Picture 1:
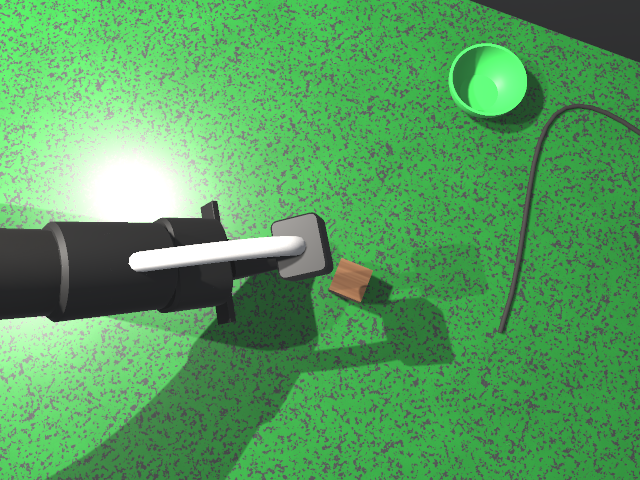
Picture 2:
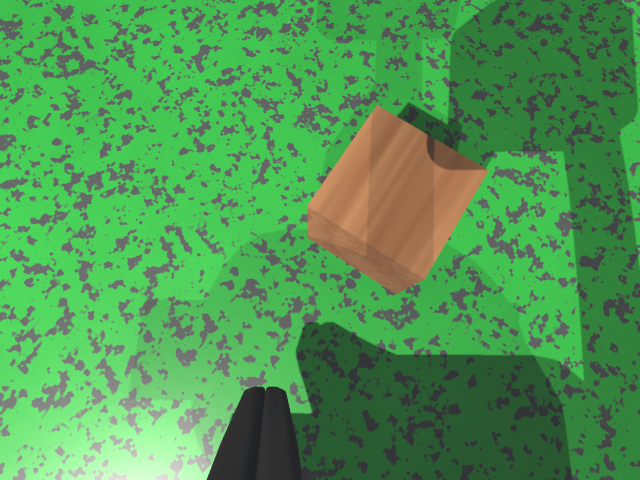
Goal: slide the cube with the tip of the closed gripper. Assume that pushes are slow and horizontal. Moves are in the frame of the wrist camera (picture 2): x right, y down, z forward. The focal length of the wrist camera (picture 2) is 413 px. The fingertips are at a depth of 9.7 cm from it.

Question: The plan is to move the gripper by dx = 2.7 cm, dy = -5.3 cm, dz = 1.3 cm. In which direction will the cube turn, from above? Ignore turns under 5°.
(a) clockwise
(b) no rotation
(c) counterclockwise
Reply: a
